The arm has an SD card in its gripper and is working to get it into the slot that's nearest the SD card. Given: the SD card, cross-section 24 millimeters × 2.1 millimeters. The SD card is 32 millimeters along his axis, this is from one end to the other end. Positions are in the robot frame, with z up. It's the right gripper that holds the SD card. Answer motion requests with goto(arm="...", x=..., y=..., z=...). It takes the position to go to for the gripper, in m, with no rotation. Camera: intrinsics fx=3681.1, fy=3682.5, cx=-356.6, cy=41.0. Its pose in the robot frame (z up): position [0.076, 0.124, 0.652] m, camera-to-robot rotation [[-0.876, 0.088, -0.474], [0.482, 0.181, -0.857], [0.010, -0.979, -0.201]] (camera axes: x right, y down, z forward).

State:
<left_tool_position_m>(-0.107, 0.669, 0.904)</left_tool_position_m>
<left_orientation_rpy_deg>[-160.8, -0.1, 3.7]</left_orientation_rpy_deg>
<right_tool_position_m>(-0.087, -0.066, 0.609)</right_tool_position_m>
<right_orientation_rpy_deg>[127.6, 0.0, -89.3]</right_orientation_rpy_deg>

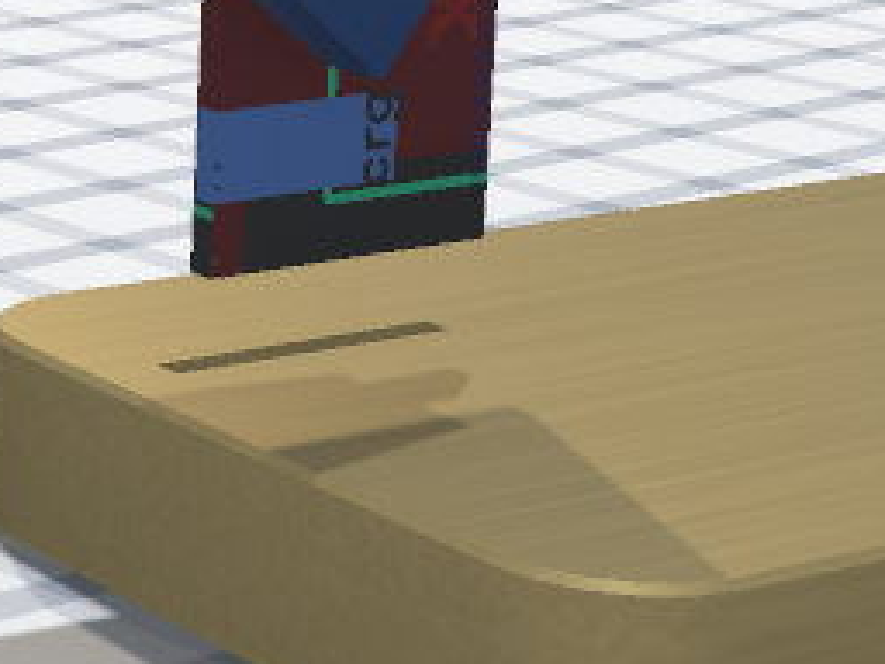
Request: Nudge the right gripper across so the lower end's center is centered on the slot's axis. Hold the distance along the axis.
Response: goto(arm="right", x=-0.092, y=-0.075, z=0.609)
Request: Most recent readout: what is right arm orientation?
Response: [127.6, 0.0, -89.3]
